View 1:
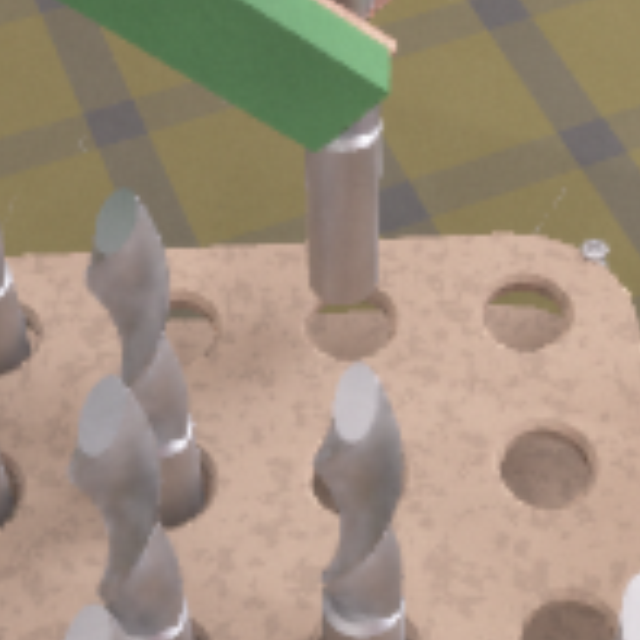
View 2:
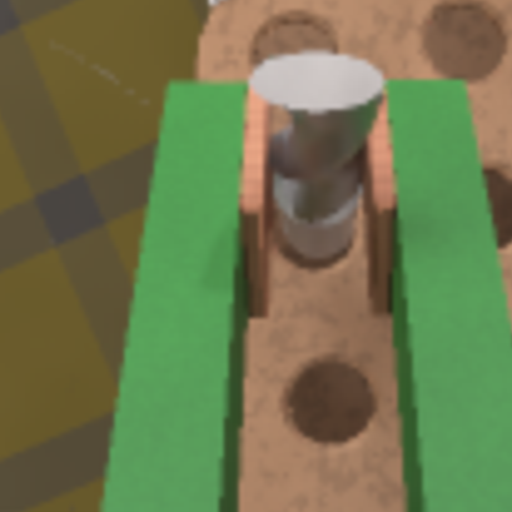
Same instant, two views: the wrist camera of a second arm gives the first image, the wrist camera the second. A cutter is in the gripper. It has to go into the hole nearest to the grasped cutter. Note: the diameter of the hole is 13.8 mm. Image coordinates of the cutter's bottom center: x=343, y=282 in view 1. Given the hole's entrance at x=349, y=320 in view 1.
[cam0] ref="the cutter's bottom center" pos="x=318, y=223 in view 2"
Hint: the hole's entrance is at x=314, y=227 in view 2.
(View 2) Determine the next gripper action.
It's lined up and straight, so guide it straight in.

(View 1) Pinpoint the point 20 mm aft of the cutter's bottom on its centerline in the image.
x=342, y=196

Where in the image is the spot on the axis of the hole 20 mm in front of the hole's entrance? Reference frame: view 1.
x=346, y=241

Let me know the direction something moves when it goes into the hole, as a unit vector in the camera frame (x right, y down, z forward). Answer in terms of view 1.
[-0.01, 0.70, 0.72]

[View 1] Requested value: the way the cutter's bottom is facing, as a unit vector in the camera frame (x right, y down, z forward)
[-0.03, 0.72, 0.70]

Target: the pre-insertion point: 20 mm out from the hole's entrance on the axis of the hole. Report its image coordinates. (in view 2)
x=317, y=210

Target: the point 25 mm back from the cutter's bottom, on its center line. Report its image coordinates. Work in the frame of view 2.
x=318, y=196

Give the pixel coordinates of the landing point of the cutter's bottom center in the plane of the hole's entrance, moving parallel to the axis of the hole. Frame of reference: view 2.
x=317, y=230

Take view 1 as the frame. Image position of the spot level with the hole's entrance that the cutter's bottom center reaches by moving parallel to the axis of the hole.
x=344, y=322
